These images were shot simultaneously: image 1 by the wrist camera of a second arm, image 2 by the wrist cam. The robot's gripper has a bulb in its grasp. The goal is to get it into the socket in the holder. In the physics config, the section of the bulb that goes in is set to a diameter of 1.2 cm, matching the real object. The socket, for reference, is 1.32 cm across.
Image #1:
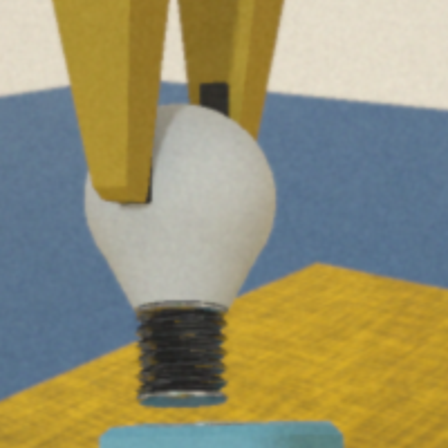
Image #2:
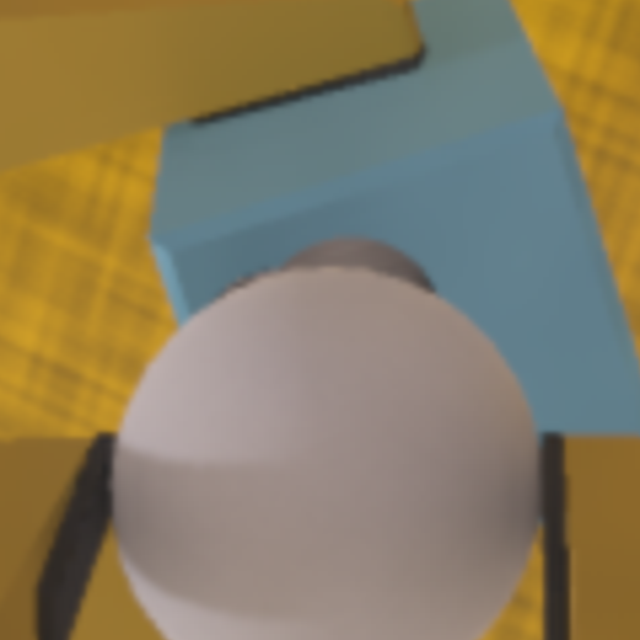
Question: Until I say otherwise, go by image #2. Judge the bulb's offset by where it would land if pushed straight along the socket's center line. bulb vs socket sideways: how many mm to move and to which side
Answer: 5 mm, right

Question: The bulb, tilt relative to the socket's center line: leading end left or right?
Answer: left

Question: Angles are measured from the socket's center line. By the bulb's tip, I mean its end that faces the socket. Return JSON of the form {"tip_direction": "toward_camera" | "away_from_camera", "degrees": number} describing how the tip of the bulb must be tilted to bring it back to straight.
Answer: {"tip_direction": "toward_camera", "degrees": 2}
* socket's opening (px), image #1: [195, 424]
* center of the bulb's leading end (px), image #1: [182, 402]
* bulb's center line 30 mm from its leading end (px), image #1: [181, 176]
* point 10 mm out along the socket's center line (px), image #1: [195, 348]
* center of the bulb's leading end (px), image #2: [276, 349]
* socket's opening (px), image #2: [348, 328]
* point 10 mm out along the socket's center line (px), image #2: [354, 378]
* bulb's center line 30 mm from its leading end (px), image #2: [336, 502]
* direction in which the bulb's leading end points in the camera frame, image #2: [-0.22, -0.09, 0.97]
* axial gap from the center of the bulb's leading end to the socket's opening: 3 mm
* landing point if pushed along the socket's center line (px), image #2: [275, 335]
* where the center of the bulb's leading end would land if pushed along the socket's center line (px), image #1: [182, 425]
